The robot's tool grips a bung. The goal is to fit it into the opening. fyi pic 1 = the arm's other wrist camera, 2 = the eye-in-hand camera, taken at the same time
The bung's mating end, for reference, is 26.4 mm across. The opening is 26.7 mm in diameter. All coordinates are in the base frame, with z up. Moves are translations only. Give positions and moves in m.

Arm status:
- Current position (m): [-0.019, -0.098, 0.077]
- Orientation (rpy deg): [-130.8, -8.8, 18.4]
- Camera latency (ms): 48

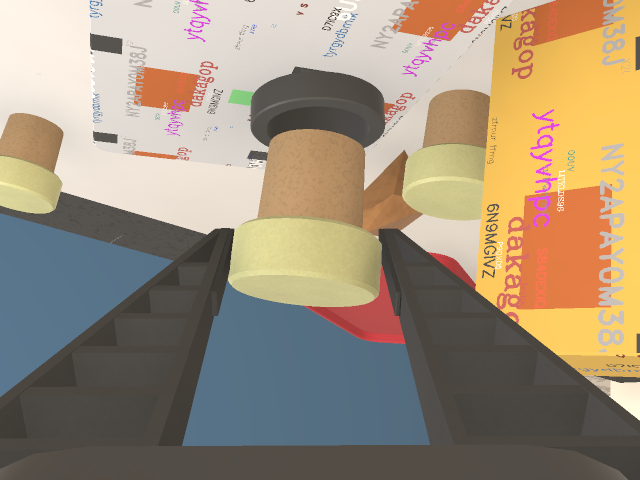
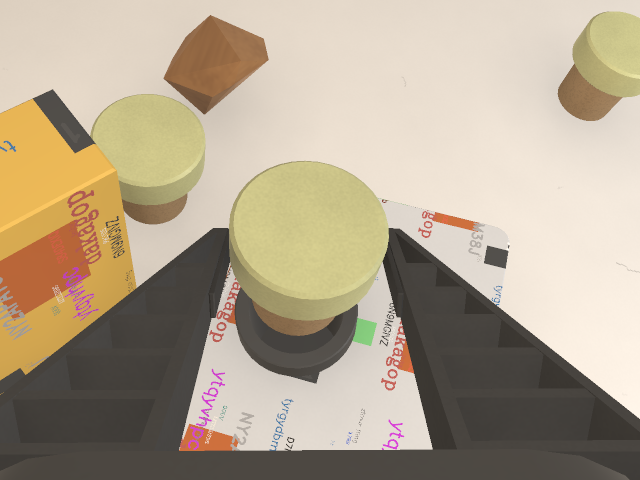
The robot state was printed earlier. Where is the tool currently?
[-0.019, -0.098, 0.077]

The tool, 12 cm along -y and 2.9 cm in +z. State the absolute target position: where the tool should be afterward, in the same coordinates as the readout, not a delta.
[-0.019, -0.218, 0.106]
